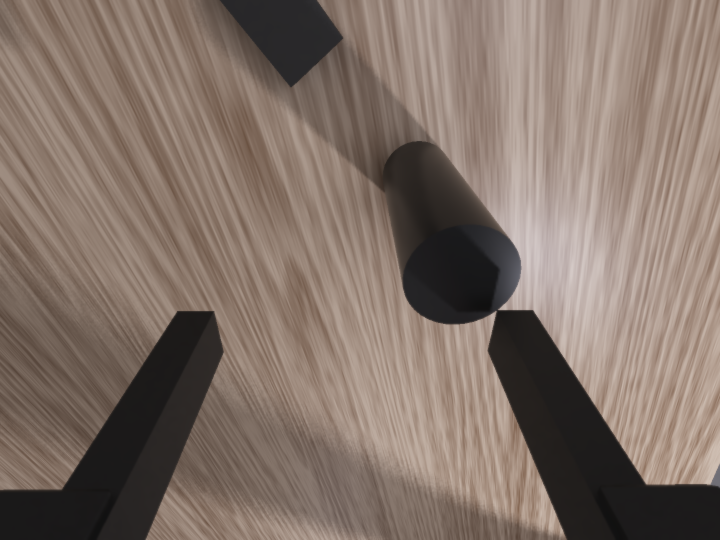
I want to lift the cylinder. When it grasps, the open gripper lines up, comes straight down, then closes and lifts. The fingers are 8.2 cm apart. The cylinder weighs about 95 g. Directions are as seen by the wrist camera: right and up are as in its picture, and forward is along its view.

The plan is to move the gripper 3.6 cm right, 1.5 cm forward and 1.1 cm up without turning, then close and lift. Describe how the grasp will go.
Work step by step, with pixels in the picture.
Open fingertips: (342, 290) and (581, 289)
Their height above the table: 9.3 cm
Way in: clear.
The fingers overlap it by 0.9 cm from their tips.
Width at the pads: 3.5 cm
Once gripped, the pads press on it about 10° from head-on.
Weight: about 95 g
Center of mass: (432, 213), 1.1 cm horizontally from the middle of where it's gripped
The pads can hold that.
Answer: It's held firmly, and lifts cleanly.

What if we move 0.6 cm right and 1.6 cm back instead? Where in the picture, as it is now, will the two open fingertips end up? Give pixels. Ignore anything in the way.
(219, 338) and (532, 337)

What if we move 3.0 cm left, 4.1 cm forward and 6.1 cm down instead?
(183, 462) and (384, 460)
